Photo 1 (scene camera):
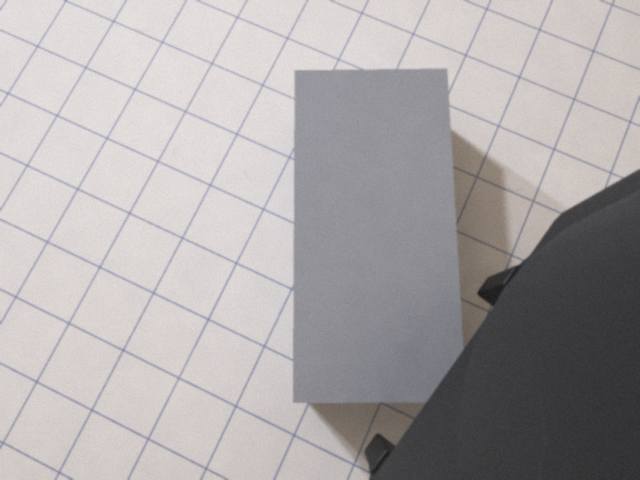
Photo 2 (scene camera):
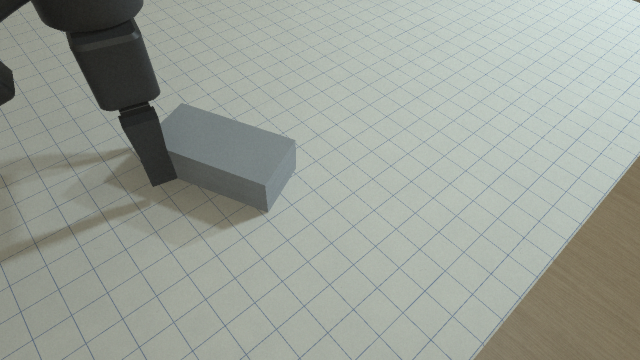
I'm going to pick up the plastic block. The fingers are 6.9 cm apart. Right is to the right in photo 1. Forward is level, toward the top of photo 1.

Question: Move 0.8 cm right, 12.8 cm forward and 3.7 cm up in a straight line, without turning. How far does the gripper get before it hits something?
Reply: About 1.5 cm
